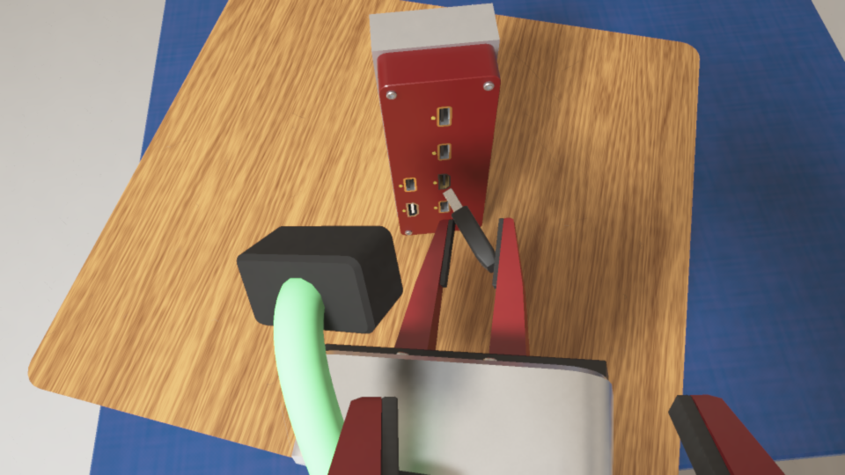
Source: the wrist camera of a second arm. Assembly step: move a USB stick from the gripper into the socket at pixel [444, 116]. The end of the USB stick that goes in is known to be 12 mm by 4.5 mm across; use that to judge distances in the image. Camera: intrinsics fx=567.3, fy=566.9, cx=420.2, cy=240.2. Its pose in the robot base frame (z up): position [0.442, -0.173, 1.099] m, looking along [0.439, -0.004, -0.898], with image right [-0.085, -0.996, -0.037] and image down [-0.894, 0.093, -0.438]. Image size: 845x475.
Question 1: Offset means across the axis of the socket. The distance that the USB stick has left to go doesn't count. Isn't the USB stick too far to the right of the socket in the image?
No
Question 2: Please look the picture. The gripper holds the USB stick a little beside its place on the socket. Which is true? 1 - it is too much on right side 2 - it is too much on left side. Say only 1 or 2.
2
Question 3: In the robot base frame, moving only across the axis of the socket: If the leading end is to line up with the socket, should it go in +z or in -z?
+z
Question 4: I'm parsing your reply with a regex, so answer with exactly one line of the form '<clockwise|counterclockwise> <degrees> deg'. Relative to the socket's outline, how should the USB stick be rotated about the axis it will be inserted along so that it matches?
clockwise 16.5 deg
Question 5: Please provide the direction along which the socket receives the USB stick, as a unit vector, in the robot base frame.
[1.00, 0.00, 0.00]
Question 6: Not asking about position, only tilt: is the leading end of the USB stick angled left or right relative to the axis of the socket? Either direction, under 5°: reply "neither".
left
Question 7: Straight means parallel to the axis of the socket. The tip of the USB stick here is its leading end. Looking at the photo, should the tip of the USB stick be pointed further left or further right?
It should be pointed further right.
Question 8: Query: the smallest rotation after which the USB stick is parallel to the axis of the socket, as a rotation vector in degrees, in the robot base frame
[0, -1, -21]
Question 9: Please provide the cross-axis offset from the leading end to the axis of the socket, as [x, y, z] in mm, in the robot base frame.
[0.0, -1.0, 13.0]
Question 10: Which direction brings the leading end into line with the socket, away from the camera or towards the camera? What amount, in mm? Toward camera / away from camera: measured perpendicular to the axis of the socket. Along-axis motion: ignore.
12.9 mm towards
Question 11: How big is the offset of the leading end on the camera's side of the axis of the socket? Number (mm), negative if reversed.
-12.9
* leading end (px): (450, 195)
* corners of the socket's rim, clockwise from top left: (439, 108), (449, 107), (449, 124), (439, 125)
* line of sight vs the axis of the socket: 52.0°
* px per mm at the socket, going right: 2.1
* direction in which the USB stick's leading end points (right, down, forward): [-0.44, -0.80, 0.42]
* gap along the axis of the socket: 35.4 mm
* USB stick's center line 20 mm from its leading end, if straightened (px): (454, 233)
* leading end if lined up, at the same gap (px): (452, 180)
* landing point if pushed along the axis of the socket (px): (442, 133)
